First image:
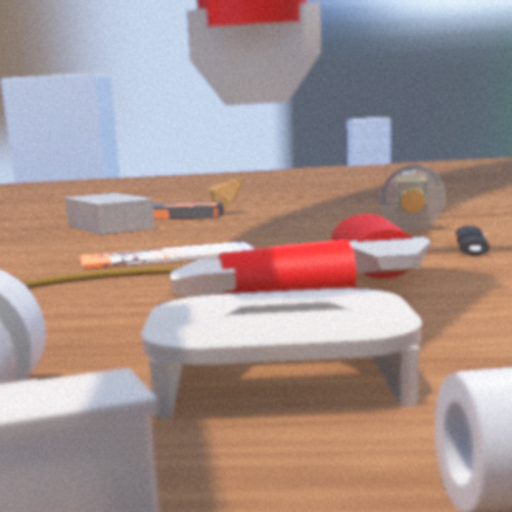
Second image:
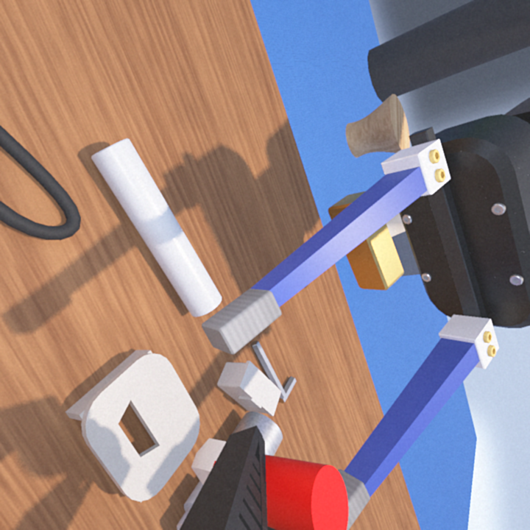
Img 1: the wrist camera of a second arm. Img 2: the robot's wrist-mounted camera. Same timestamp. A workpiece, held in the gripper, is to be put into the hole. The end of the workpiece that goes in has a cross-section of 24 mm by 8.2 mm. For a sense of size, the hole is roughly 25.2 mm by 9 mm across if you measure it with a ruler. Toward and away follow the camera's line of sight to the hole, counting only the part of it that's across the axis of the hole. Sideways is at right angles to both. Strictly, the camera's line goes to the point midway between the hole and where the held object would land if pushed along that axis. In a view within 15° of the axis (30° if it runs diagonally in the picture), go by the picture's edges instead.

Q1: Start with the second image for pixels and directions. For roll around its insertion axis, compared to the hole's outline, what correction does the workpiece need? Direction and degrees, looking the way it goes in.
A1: Clockwise 2°
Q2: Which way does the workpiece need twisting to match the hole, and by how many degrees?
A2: Clockwise, 2°
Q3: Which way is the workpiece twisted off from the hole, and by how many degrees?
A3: Counterclockwise, 2°
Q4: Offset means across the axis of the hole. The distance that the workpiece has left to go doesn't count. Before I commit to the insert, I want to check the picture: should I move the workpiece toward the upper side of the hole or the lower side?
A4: Move it toward the upper side in the picture.
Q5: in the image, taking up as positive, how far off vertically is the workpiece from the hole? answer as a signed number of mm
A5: -7 mm
